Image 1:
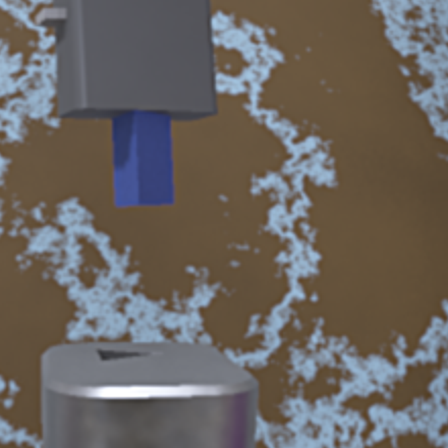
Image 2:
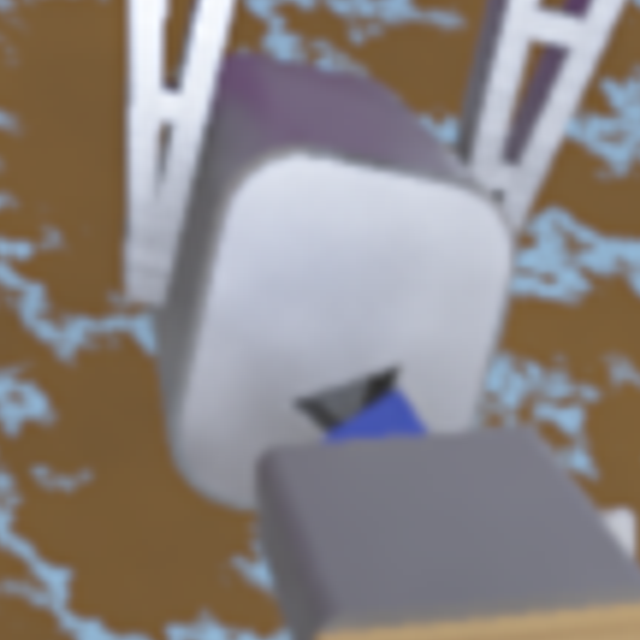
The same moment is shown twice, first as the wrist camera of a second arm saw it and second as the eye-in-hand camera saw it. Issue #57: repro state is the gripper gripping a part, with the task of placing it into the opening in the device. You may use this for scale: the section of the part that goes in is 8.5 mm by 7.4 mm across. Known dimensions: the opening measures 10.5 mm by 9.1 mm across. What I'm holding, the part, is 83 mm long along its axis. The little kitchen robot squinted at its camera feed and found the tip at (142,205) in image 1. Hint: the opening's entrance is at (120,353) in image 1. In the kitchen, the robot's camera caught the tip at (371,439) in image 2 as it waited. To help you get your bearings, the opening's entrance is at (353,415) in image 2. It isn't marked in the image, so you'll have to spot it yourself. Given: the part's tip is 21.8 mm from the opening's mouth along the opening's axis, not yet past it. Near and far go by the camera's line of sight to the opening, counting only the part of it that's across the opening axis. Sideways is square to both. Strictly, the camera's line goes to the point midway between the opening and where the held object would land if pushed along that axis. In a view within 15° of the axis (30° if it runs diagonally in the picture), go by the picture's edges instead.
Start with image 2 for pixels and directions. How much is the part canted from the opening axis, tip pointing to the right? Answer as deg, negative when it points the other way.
-1

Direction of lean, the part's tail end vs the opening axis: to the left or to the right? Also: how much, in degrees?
1 degree right

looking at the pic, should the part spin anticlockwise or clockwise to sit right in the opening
clockwise

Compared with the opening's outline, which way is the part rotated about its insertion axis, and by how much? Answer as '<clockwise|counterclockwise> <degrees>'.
counterclockwise 15

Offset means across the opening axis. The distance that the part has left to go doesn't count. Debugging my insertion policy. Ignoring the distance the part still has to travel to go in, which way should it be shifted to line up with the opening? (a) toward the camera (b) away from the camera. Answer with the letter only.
b

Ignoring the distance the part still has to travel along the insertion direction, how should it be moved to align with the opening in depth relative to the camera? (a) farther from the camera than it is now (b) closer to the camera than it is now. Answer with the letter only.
a
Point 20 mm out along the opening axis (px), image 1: (120,218)
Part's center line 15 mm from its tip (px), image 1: (138,99)
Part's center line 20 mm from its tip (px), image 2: (419,529)
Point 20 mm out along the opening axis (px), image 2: (386,489)
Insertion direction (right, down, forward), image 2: [-0.10, -0.21, 0.97]
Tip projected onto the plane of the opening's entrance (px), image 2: (337,363)
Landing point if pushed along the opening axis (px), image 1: (142,358)
